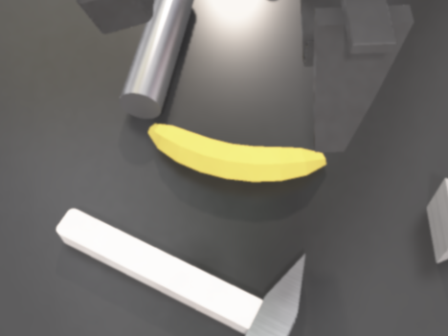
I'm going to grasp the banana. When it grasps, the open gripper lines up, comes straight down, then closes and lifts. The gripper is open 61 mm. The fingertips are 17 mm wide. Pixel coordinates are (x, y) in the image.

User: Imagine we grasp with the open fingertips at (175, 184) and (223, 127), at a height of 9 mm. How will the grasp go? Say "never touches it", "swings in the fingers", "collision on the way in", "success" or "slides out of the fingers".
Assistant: success
